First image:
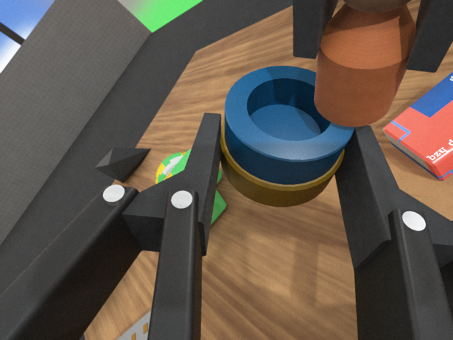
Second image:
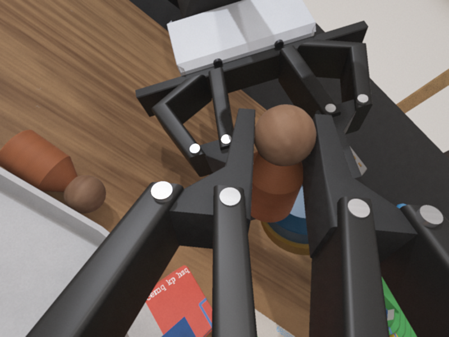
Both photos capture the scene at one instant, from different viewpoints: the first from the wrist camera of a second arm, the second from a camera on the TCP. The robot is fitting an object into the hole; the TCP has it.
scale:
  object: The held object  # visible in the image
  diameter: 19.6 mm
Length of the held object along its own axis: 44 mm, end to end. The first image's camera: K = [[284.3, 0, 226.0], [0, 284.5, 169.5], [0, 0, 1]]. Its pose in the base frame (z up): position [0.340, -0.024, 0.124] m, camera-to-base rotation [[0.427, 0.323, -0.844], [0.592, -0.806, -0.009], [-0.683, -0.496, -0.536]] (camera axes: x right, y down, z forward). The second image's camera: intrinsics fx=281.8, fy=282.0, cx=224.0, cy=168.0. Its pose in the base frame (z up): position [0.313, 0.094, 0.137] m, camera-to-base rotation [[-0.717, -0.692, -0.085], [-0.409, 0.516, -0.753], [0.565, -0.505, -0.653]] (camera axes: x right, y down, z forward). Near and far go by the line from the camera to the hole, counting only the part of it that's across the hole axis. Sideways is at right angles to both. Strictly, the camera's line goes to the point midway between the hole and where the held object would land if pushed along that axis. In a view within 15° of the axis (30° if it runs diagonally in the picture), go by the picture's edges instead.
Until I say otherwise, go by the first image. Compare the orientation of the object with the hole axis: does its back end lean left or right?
left

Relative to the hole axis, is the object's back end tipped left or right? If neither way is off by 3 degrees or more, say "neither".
left

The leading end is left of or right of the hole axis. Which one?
right

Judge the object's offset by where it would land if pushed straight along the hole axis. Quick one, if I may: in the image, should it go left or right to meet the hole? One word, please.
left

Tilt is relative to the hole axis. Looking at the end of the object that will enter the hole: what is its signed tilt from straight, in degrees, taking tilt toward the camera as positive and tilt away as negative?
-8°

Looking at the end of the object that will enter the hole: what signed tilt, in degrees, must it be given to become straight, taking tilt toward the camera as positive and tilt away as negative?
8°
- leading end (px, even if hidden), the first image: (351, 98)
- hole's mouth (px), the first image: (289, 107)
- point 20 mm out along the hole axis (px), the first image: (307, 42)
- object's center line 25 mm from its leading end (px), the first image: (372, 11)
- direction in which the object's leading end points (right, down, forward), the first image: [0.21, 0.48, 0.85]
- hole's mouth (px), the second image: (305, 189)
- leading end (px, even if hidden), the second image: (267, 200)
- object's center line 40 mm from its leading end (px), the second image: (287, 123)
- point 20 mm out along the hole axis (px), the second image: (309, 163)
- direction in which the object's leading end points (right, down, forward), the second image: [-0.02, 0.61, 0.79]
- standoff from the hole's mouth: 0.003 m
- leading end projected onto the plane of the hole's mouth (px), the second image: (267, 203)
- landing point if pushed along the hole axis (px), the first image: (346, 108)

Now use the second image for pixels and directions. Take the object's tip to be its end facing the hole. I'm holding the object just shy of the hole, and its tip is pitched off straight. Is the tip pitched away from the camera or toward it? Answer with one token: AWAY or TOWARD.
TOWARD
